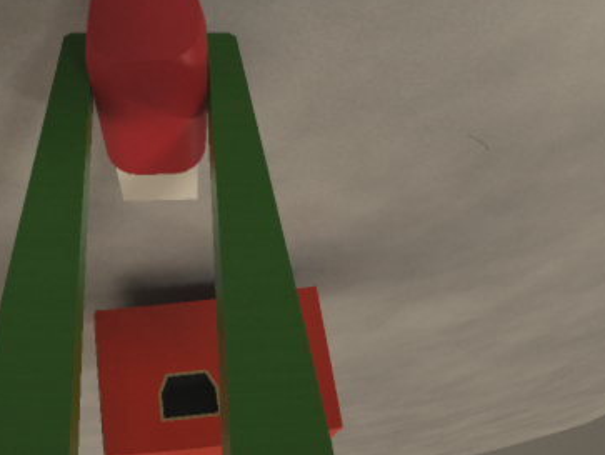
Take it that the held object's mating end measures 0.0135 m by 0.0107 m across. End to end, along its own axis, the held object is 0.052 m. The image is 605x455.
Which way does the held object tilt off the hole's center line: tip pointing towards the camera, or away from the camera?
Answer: Away
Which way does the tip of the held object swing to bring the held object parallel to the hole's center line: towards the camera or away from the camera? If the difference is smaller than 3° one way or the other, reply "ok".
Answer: Towards
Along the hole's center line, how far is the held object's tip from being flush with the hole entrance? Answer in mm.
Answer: Can't tell exactly from nearly end-on: about 65 to 87 mm. A side view would settle it.
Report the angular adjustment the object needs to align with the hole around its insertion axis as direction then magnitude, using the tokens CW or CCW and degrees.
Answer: CCW 5
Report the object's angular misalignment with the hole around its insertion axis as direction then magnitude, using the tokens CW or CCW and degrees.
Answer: CW 5
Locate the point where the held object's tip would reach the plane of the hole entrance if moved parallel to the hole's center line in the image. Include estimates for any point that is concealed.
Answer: [164, 307]
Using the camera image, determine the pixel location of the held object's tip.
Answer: [160, 174]
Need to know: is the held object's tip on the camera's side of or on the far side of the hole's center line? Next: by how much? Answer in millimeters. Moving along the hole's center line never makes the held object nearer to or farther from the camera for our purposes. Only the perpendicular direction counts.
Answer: 24.9 mm to the far side
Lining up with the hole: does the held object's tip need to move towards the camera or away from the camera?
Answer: Towards
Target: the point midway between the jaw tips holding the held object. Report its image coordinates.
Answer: [149, 43]
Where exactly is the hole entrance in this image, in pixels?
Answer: [189, 395]
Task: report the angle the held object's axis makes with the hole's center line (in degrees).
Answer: 5
